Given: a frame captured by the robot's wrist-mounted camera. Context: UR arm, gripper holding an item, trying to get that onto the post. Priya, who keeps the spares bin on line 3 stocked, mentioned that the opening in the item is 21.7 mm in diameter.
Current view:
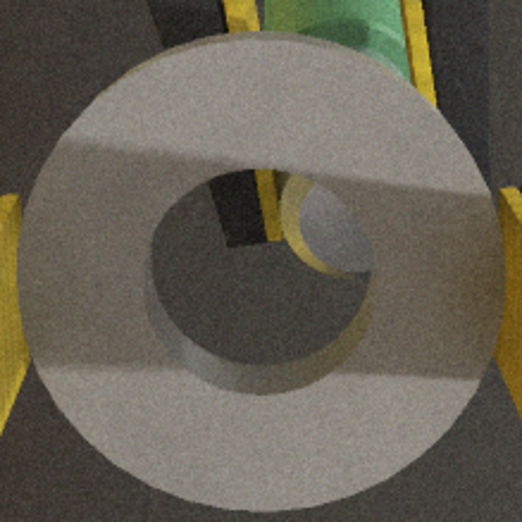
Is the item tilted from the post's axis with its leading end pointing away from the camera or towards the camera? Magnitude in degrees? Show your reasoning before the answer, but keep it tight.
If it were straight, the item would be seen about 29° from end-on
It's seen about 16° from end-on
Its rear end leans 29 - 16 = 13° towards the camera, so its leading end points away from the camera
Final answer: 13° away
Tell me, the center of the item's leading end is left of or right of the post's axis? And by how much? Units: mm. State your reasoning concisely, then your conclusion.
Leading end at [261, 260], post at [357, 220]
Gap along the axis ≈ 7.2 mm
Pushed straight on, it lands at [262, 226]
Its miss has a component of 95.5 px left
Scale that way ≈ 9.75 px/mm
Offset = 95.5 / 9.75 = 9.8 mm
Final answer: 9.8 mm left
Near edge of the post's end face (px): [356, 167]
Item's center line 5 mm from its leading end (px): [260, 275]
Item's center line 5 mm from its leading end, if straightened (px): [260, 286]
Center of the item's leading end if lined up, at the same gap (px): [361, 253]
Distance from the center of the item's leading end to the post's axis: 9.8 mm
